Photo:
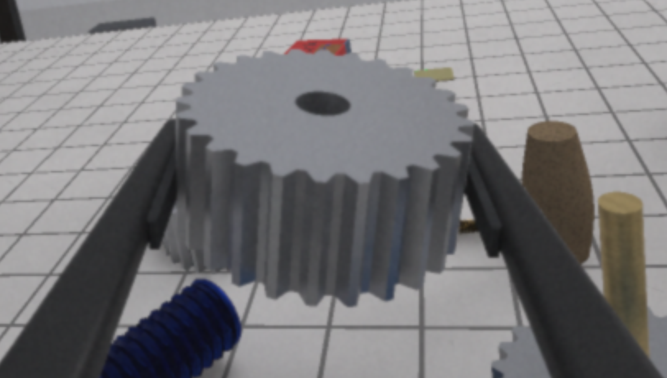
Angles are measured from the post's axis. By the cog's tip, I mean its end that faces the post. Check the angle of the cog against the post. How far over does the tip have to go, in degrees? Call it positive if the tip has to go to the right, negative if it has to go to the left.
+13°
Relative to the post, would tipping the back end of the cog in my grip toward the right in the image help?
No
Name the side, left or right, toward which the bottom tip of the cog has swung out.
left
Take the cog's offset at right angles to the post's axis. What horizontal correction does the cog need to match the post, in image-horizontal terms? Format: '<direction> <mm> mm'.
right 52 mm
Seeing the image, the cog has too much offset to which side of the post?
The left
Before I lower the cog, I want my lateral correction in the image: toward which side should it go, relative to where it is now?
The right.
